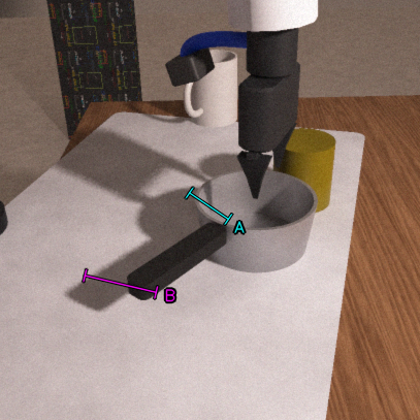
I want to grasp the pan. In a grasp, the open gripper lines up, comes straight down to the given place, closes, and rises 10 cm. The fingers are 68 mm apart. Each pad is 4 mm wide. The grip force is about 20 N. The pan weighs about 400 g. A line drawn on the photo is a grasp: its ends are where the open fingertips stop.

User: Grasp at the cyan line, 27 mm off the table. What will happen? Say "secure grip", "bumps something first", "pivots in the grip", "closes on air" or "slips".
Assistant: pivots in the grip
